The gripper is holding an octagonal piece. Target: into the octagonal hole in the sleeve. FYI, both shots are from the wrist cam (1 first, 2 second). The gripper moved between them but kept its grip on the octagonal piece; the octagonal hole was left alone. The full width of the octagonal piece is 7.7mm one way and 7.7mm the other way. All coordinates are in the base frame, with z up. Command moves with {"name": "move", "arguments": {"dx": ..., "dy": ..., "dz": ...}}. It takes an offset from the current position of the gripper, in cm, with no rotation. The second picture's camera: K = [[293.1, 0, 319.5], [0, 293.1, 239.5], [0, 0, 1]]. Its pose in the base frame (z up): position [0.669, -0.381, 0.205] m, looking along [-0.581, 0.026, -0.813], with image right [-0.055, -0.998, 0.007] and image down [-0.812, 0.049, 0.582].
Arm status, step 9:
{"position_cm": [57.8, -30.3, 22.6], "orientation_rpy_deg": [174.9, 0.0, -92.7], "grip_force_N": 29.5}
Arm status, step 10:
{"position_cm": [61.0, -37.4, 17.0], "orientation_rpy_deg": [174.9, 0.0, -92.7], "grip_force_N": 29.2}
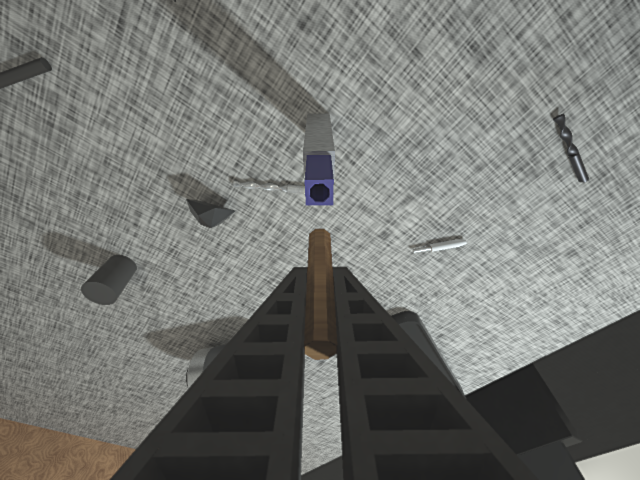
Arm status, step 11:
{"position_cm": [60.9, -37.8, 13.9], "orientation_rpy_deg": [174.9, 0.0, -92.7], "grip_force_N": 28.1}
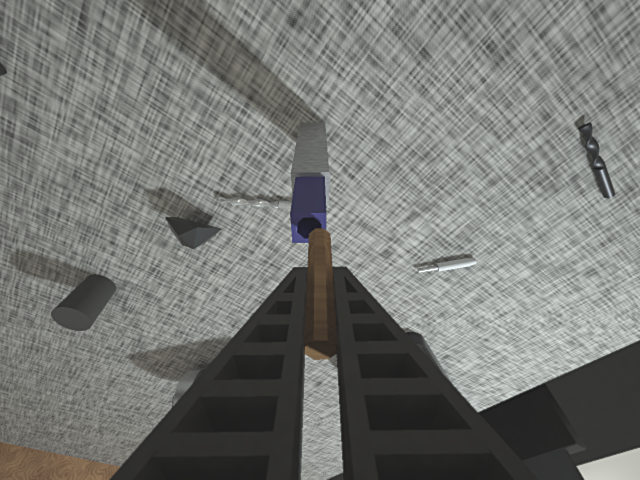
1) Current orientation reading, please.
[174.9, 0.0, -92.7]
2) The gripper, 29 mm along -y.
{"name": "move", "arguments": {"dx": 0.0, "dy": -2.9, "dz": 0.0}}
